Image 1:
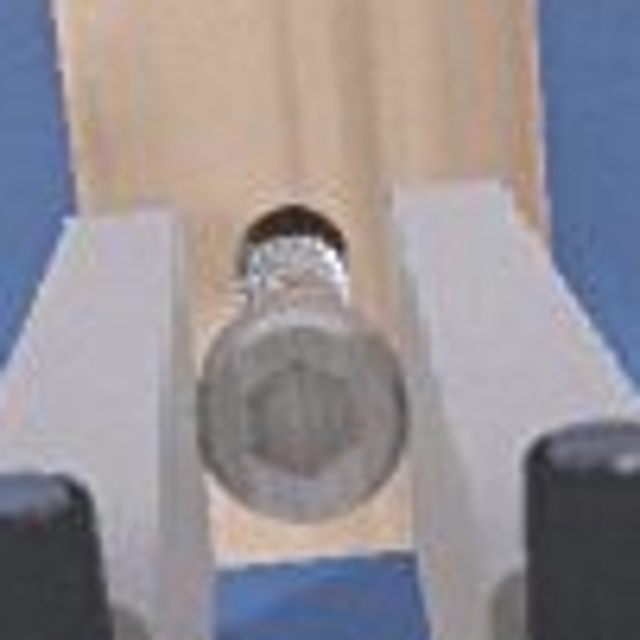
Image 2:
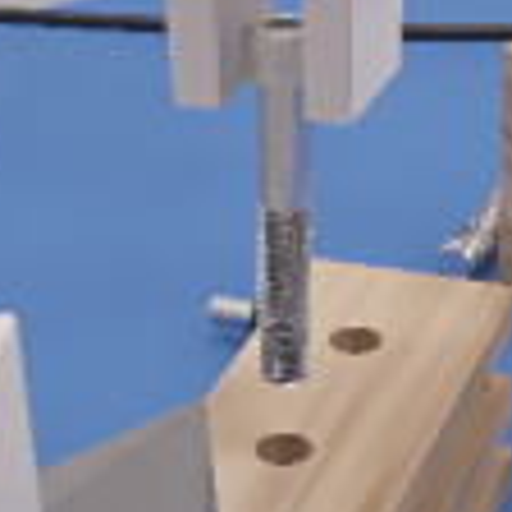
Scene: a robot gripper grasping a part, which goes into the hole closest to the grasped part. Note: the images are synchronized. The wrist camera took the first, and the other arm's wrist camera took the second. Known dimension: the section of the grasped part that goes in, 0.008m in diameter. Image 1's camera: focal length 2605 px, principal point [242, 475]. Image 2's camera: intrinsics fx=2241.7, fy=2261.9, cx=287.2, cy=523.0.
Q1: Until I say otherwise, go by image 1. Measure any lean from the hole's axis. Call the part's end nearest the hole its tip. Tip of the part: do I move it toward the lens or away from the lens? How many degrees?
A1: Toward the lens, 8°
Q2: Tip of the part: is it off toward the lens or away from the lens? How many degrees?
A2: Away from the lens, 8°
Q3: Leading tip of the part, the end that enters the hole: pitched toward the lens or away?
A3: Away
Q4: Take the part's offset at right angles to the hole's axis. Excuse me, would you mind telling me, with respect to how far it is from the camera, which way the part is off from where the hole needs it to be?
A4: Too near the camera
